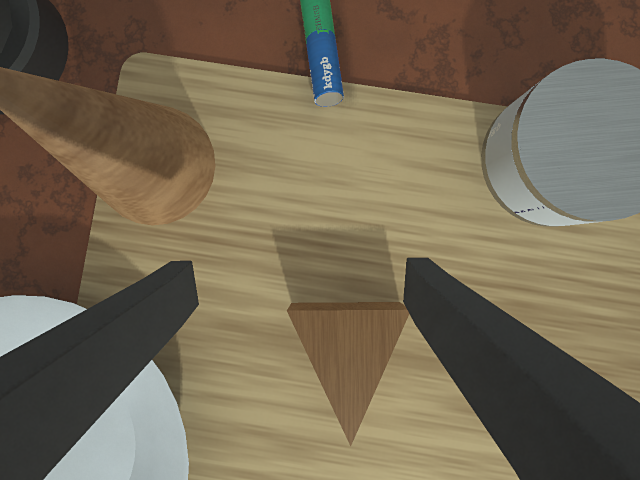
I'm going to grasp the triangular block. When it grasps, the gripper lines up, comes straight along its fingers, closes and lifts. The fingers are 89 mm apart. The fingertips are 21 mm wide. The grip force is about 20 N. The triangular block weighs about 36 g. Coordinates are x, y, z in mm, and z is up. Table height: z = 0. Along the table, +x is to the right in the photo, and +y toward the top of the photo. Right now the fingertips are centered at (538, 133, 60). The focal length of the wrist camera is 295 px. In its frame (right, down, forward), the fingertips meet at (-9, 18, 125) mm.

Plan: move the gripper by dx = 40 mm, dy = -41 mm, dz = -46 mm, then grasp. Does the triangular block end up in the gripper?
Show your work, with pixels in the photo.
Open fingertips: (298, 346) and (453, 344)
Their height above the table: 15 mm
Way in: clear.
The fingers overlap it by 15 mm from their tips.
Width at the pads: 56 mm
Once gripped, the pads press on it about 25° from head-on.
Weight: about 36 g
Center of mass: (347, 347)
The pads can hold that.
Answer: Yes

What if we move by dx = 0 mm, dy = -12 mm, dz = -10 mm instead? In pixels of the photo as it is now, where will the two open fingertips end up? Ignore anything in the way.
(205, 307) and (398, 305)

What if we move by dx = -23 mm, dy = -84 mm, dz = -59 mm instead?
(197, 408) and (341, 407)
